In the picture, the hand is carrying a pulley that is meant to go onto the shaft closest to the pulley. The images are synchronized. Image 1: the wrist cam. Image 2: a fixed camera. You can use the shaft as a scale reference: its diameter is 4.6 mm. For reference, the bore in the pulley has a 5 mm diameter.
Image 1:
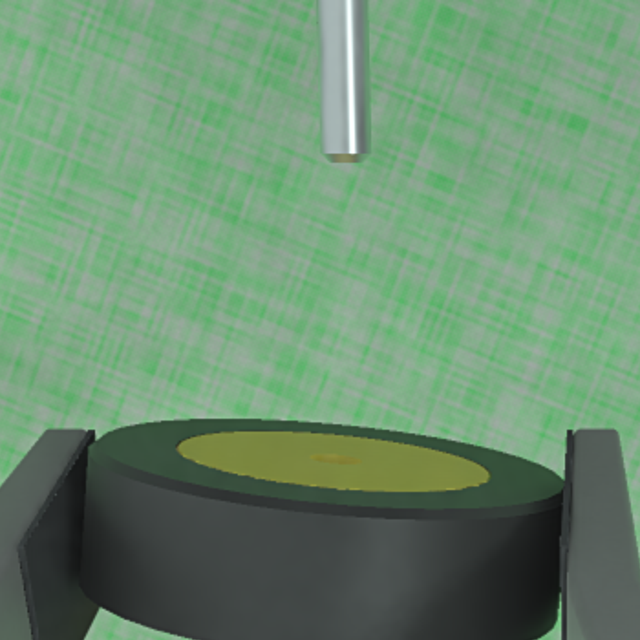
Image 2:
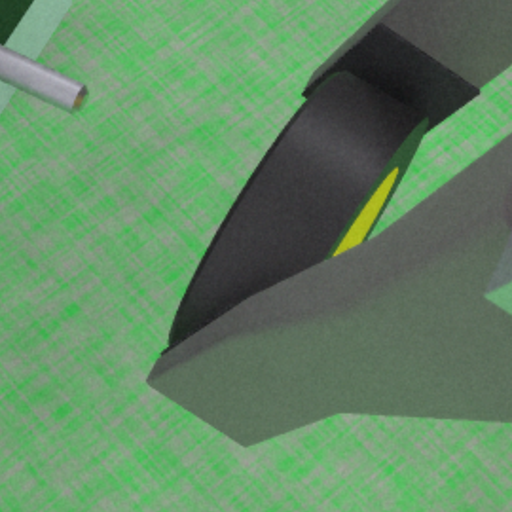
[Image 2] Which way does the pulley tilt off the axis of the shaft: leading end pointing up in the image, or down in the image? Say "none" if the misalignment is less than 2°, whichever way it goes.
Up

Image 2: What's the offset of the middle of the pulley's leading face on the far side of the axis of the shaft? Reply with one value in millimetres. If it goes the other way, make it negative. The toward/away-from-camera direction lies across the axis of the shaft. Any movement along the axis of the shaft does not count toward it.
2.0

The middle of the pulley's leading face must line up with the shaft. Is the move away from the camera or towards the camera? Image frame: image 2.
Towards

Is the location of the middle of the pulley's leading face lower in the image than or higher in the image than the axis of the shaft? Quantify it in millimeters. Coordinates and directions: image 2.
3.7 mm lower

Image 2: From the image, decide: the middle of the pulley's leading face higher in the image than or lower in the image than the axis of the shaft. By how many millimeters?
3.7 mm lower

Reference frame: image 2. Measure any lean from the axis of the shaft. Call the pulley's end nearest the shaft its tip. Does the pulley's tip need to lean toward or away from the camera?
It needs to lean toward the camera.

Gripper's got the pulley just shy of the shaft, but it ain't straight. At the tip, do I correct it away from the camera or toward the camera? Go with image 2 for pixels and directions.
Toward
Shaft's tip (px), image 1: (346, 162)
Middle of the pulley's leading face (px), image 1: (336, 459)
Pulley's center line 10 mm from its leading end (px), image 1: (326, 561)
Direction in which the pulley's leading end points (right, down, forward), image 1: [0.12, -0.98, -0.17]
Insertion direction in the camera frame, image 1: [0.00, -0.99, -0.17]
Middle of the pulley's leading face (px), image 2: (256, 213)
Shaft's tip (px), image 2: (84, 101)
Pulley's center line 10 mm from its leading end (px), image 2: (319, 251)
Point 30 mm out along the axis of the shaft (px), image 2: (281, 195)
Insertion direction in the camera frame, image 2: [-0.88, -0.43, 0.18]
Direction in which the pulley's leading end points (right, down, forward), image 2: [-0.82, -0.52, 0.23]
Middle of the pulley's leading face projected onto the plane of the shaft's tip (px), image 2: (75, 127)
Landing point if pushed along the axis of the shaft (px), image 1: (328, 162)
